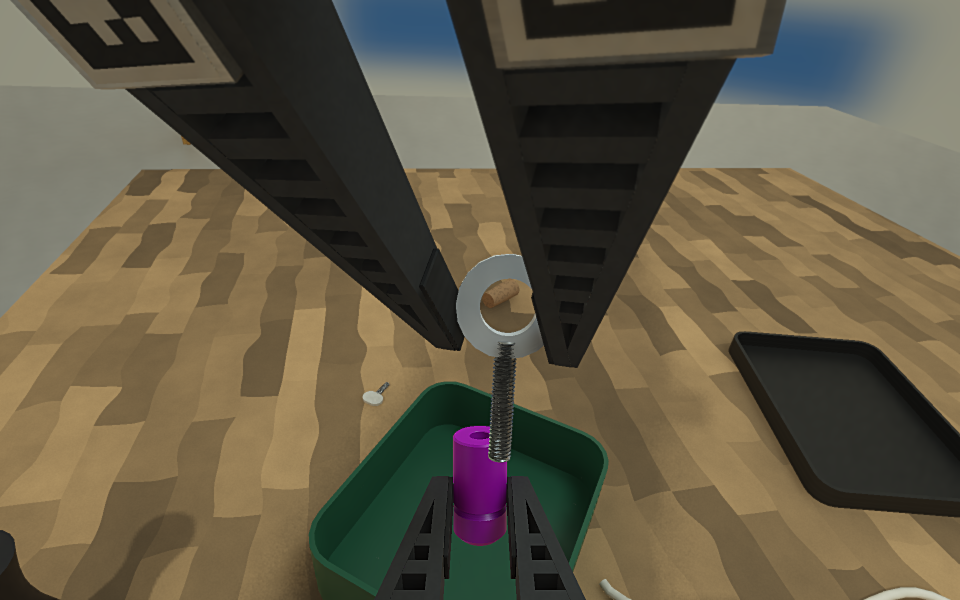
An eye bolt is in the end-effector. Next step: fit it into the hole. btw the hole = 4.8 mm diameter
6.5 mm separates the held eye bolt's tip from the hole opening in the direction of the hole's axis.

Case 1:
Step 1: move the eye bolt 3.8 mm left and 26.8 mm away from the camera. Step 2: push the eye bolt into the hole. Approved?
Not yet. Tilt the eye bolt's tail end 3.0° left, pivoting on its leading end. Then make that move, and push it straight in.
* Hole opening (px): x=480, y=435
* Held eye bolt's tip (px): x=499, y=457
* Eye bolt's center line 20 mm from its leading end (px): x=506, y=345
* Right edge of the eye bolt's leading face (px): x=510, y=458
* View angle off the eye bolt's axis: 64.6°
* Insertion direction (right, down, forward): [0.00, 0.99, 0.12]
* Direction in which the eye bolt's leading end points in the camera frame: [-0.05, 0.99, 0.15]
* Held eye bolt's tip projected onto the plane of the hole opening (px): x=498, y=492
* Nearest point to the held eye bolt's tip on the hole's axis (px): x=480, y=407
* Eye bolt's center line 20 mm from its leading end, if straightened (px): x=499, y=344
